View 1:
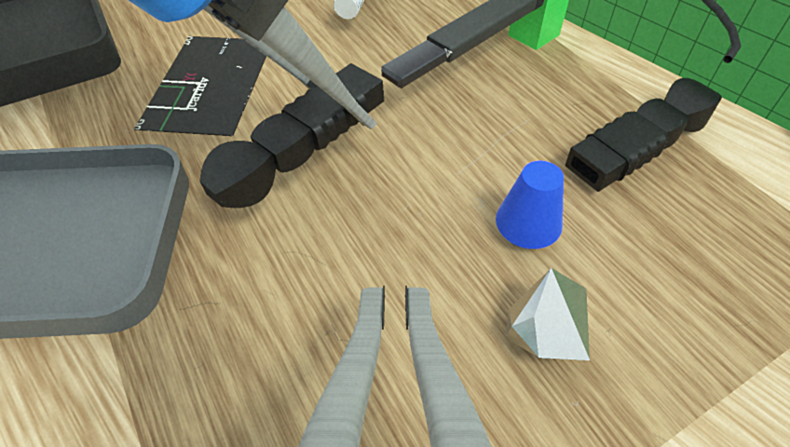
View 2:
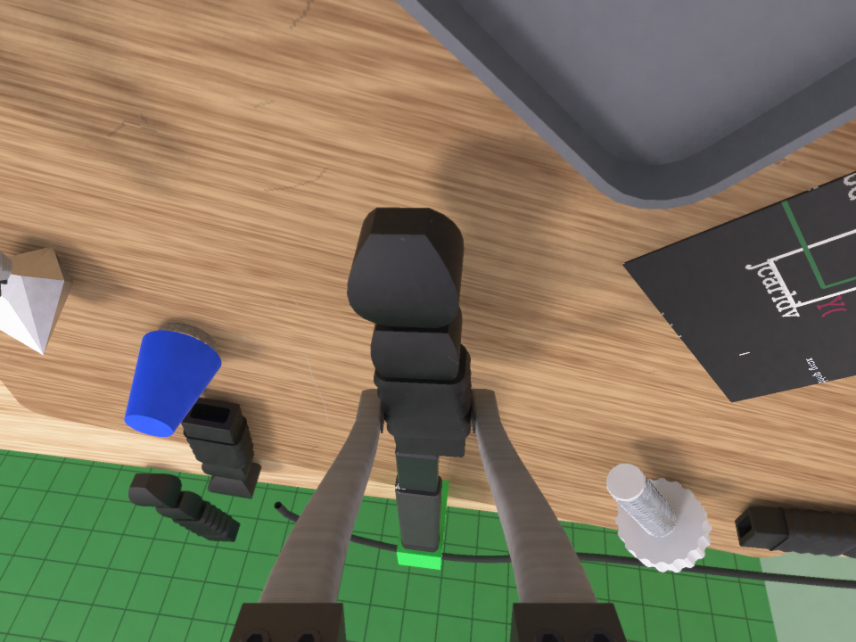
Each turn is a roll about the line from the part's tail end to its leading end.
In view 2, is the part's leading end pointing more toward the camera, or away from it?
away

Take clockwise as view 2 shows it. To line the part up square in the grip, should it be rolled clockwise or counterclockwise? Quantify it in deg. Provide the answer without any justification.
counterclockwise, 6°

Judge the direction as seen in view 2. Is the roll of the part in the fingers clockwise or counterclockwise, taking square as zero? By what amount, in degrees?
clockwise, 6°

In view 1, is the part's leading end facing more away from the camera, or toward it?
away
